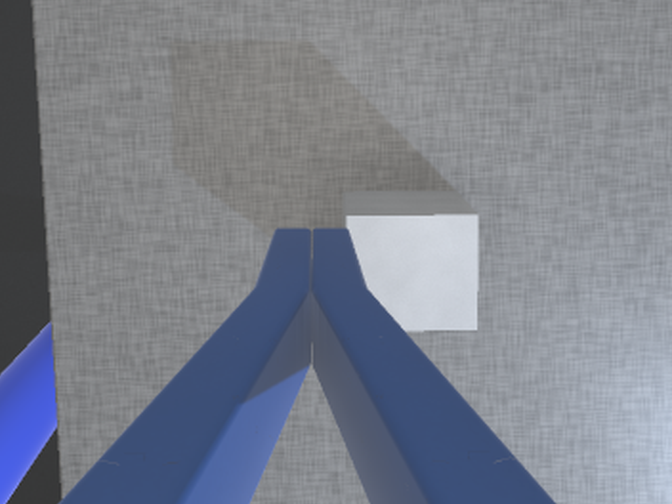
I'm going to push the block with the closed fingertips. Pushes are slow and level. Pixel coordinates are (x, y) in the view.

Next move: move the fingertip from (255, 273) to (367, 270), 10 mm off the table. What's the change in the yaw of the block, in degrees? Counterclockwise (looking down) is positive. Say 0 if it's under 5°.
12

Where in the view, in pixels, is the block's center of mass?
(405, 256)
